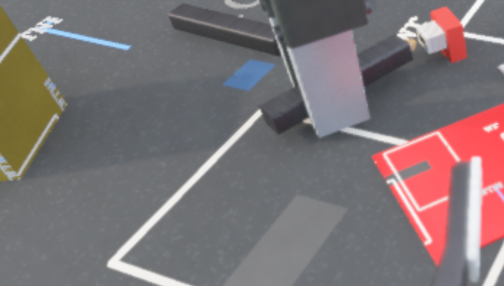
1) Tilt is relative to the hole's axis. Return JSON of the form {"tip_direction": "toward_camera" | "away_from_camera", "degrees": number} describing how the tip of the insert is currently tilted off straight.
{"tip_direction": "away_from_camera", "degrees": 11}

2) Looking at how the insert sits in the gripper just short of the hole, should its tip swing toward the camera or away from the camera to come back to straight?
Its tip should swing 11° toward the camera.

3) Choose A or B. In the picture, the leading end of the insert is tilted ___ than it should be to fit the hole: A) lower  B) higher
B

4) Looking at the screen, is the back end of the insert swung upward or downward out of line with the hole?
downward
